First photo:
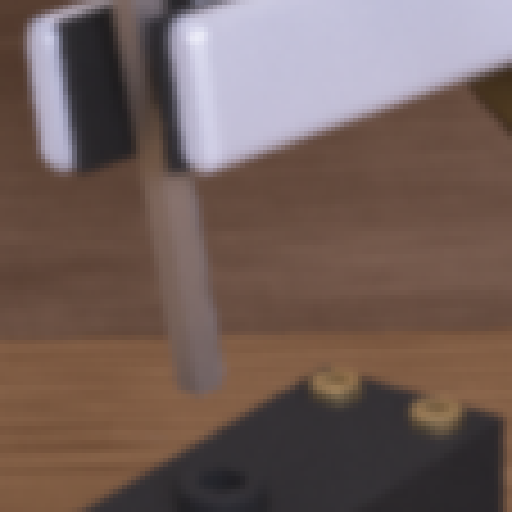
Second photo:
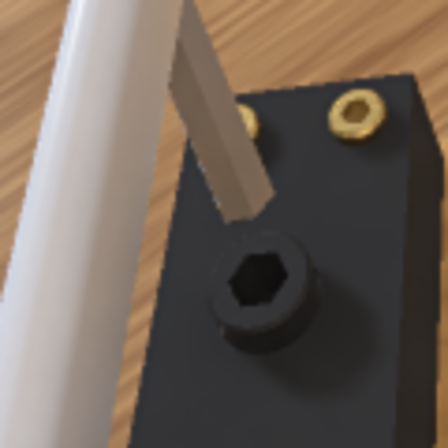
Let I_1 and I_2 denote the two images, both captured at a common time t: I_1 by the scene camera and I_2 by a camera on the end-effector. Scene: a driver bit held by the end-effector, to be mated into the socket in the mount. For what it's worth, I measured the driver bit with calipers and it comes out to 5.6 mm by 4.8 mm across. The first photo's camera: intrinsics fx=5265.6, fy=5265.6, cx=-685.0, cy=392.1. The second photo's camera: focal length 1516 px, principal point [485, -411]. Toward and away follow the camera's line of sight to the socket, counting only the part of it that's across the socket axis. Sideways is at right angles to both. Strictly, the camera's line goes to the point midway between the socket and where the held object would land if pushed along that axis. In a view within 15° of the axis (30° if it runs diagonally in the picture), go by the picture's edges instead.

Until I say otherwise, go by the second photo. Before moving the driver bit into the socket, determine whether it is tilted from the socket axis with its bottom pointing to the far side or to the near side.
Near side
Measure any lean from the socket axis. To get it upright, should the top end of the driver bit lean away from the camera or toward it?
toward
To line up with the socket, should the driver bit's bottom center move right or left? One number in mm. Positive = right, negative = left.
-2.1
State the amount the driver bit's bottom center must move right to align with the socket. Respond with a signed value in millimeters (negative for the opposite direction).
-2.1
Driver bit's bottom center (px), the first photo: [200, 381]
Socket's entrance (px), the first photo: [221, 480]
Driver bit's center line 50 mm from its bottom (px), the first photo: [145, 40]
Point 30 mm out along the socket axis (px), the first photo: [215, 230]
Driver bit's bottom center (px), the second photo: [247, 204]
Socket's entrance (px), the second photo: [258, 279]
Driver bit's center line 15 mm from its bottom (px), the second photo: [188, 62]
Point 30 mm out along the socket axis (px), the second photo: [156, 80]
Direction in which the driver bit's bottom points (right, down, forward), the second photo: [0.31, 0.92, 0.24]
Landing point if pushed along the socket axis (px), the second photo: [283, 275]
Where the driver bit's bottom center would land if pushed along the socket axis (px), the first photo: [203, 475]
